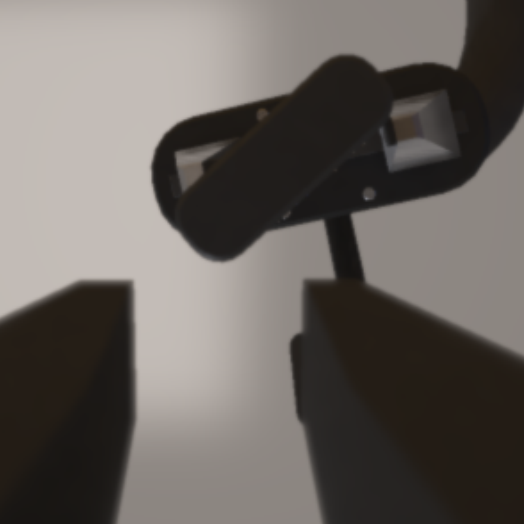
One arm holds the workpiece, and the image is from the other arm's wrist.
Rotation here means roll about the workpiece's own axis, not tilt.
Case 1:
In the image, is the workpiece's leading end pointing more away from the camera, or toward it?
Toward
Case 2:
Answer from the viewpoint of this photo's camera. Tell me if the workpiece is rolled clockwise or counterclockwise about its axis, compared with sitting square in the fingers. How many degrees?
Counterclockwise, 30°
